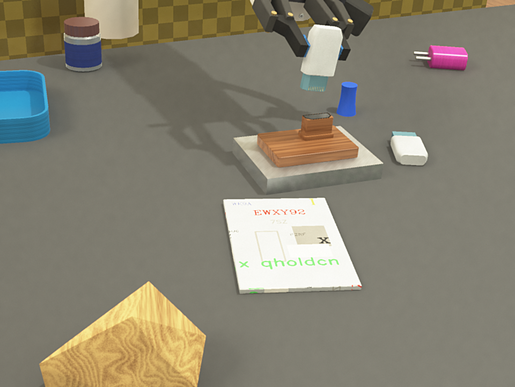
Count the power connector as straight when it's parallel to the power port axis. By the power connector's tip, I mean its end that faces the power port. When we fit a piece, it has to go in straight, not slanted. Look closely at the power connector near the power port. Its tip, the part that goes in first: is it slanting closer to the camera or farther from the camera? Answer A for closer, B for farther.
A

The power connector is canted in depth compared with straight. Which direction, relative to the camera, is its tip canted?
Toward the camera

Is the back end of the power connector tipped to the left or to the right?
right

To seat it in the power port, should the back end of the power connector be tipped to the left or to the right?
left

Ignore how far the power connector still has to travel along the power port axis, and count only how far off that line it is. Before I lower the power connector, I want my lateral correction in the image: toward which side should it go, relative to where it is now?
The right.

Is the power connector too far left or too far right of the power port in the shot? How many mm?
Left, 6.0 mm

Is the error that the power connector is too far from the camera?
No
